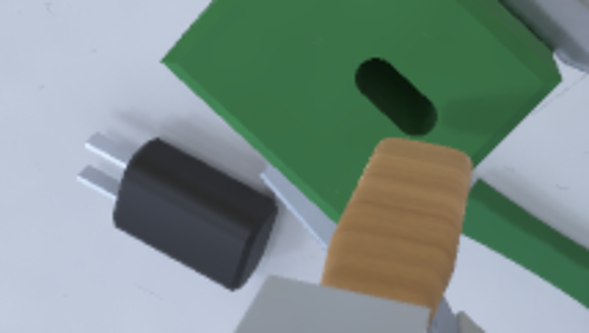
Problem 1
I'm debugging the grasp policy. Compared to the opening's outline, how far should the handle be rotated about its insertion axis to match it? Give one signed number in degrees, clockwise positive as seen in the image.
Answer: 33.7°
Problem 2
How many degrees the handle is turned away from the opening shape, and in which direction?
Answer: 33.7° counterclockwise
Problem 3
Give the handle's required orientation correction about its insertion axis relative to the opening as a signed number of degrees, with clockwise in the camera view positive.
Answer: 33.7°
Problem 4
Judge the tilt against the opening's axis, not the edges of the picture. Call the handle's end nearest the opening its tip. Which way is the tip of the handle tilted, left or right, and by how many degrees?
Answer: Right, 3.9 degrees
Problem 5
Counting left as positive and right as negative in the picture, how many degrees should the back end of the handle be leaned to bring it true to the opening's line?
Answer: -3.9°
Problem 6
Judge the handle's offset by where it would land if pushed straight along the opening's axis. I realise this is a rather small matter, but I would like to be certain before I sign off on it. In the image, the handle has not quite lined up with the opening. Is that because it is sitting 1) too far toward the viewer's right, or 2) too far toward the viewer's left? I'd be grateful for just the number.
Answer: 1
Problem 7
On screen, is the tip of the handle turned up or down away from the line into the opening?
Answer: down
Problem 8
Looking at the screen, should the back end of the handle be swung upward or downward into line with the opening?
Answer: downward
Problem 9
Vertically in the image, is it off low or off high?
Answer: Low
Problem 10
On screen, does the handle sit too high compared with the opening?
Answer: No
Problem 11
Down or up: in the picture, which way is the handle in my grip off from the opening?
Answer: down
